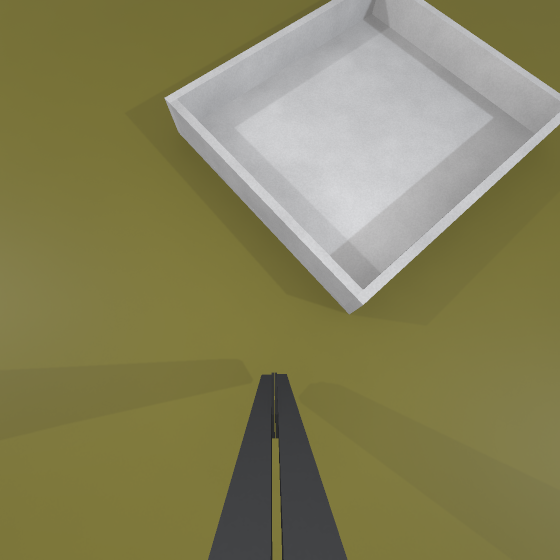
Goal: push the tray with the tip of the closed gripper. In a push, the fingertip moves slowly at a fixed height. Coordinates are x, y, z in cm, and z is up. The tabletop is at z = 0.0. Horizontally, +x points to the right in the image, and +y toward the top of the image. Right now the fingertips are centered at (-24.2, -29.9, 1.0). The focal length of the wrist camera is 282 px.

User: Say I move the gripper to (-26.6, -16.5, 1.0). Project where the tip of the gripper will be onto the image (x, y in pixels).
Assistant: (228, 97)

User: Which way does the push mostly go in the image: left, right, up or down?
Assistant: up

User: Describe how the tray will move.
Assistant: It slides, and turns clockwise by about 20° (seen from above).

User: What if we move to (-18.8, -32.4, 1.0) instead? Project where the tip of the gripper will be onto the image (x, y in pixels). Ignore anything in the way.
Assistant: (431, 457)

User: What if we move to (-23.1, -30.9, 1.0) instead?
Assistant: (306, 412)

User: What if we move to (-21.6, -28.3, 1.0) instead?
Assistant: (343, 336)

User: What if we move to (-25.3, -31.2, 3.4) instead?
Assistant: (235, 437)
